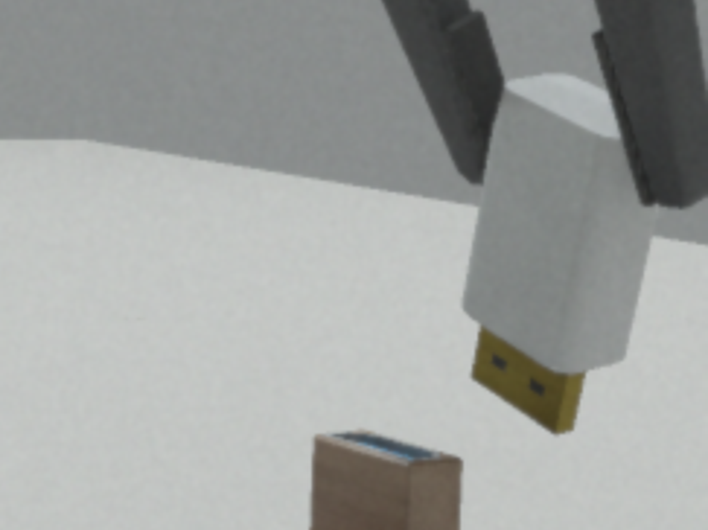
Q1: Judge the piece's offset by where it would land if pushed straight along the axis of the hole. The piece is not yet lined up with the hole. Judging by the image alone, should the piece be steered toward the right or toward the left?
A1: Toward the left
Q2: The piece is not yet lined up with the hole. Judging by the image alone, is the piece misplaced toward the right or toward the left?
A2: Toward the right
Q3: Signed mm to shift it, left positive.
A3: 15.3 mm
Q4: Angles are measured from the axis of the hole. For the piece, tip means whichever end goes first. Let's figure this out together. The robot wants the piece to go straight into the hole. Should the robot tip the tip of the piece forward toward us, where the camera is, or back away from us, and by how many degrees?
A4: Forward toward us, 18 degrees.
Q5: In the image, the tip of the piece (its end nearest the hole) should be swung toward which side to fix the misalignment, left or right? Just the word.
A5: right
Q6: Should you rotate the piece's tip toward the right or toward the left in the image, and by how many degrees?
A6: Toward the right, 7°
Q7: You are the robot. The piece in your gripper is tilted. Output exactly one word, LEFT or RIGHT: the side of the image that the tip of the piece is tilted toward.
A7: LEFT
